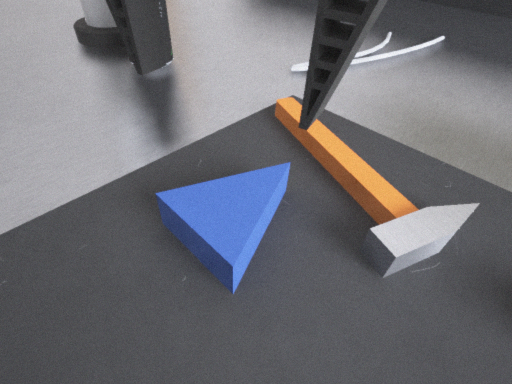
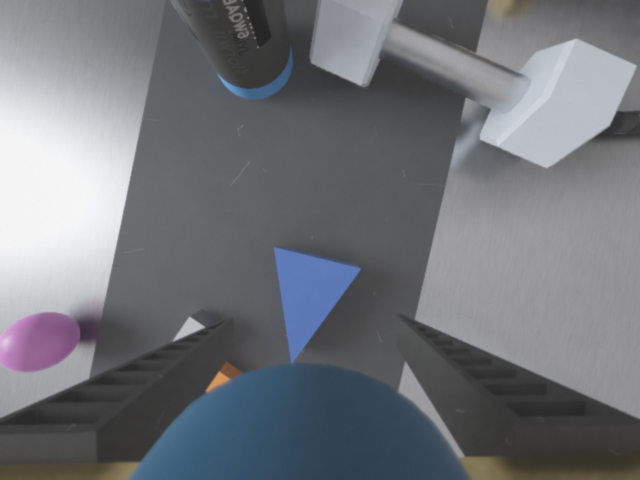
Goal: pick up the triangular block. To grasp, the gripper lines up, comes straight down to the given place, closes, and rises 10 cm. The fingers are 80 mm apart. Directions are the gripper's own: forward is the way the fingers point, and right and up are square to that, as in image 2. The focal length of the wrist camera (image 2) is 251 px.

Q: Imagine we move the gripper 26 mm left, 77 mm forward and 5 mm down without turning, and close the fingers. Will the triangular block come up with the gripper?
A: No
